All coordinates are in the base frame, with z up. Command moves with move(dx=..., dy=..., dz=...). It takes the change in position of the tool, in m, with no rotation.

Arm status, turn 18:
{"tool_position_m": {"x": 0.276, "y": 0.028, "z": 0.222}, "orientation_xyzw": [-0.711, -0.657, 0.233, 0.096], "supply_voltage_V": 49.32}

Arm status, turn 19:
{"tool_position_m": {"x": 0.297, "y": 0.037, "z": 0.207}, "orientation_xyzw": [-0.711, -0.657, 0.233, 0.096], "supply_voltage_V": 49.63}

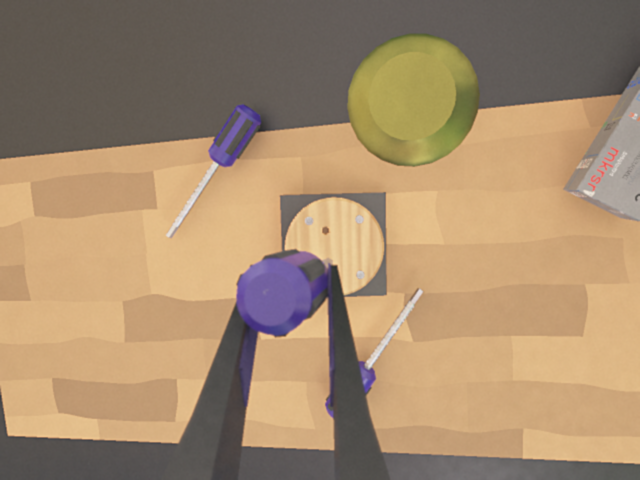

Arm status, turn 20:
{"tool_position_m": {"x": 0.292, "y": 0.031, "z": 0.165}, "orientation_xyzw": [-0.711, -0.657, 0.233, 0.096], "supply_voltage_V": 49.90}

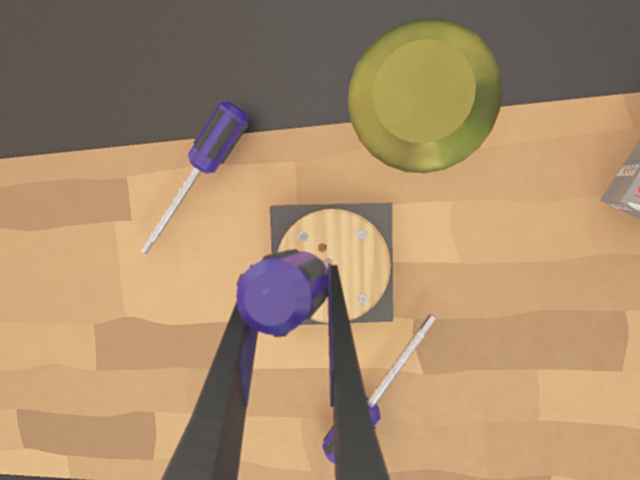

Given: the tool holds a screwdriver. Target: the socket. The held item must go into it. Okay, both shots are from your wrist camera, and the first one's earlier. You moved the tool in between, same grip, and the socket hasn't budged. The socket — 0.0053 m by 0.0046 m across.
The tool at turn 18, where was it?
{"x": 0.276, "y": 0.028, "z": 0.222}
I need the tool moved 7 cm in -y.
move(dx=0.000, dy=-0.070, dz=0.000)
